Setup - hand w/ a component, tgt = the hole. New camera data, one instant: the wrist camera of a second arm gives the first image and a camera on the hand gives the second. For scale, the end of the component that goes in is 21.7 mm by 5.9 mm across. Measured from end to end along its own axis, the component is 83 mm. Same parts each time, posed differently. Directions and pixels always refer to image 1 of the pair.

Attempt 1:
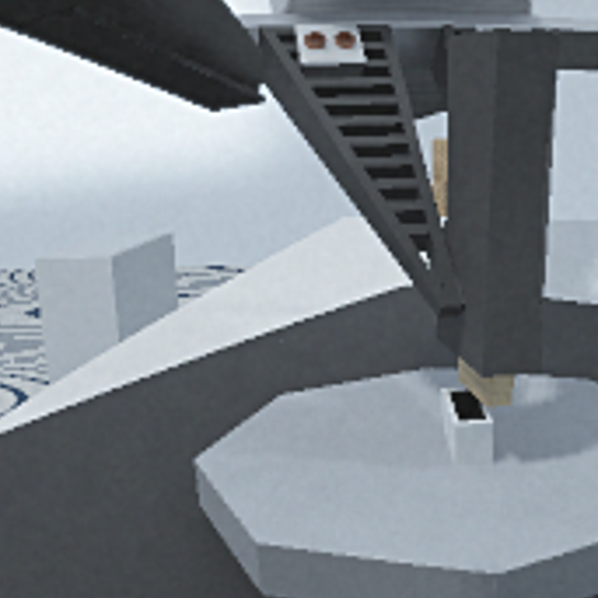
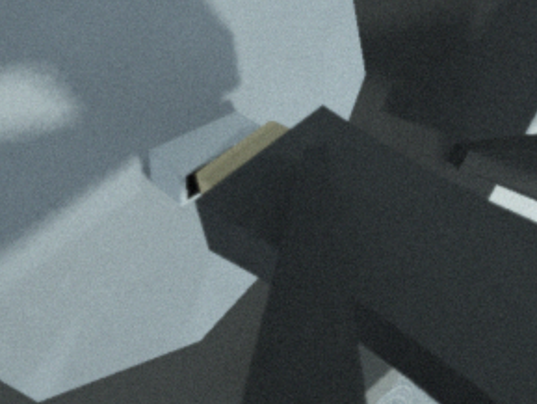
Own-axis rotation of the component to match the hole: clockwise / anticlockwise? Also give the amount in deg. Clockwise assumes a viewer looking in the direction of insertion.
clockwise, 11 deg
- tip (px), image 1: (484, 392)

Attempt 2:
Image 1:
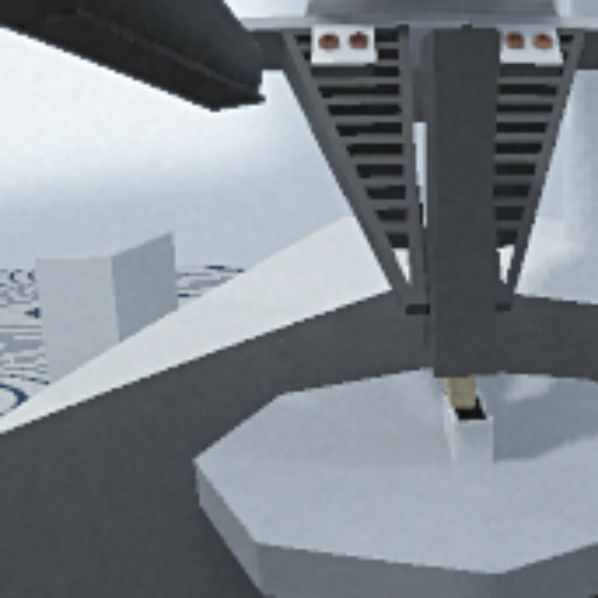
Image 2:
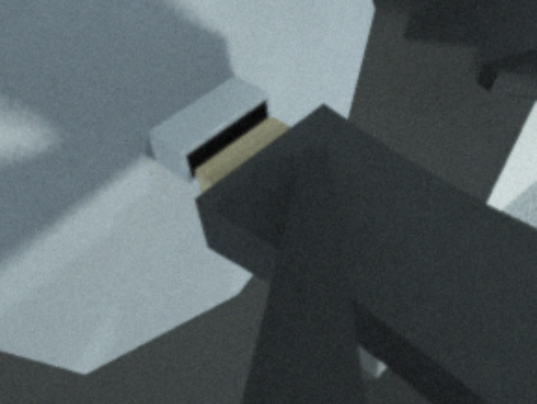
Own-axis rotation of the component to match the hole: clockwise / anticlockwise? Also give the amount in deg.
0 deg
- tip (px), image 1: (458, 392)
